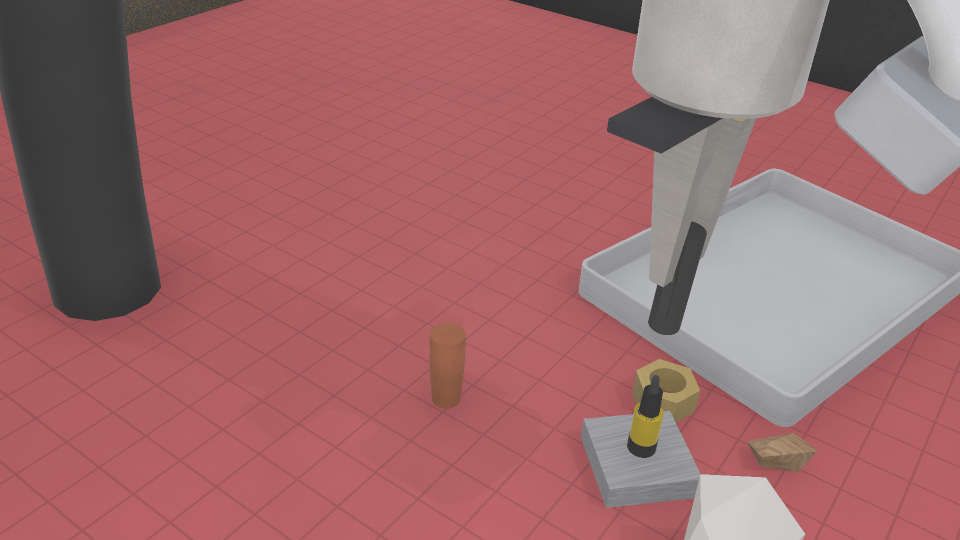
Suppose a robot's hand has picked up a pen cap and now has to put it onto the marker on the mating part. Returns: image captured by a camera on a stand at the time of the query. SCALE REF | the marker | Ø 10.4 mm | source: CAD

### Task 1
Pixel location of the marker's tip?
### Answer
(656, 377)
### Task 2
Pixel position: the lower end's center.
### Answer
(664, 324)
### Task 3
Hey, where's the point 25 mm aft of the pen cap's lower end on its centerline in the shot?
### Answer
(674, 284)
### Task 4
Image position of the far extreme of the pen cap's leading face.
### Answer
(666, 314)
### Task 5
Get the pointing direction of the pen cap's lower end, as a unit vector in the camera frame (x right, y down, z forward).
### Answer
[-0.06, 0.78, 0.63]
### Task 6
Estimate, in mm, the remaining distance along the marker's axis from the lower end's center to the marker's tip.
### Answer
28.4 mm
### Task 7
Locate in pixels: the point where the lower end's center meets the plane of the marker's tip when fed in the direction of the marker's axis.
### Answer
(654, 369)
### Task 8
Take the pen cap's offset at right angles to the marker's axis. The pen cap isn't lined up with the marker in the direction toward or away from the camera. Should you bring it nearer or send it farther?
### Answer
Nearer
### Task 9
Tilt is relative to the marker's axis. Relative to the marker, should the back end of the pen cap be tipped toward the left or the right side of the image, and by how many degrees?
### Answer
Toward the left side, 2 degrees
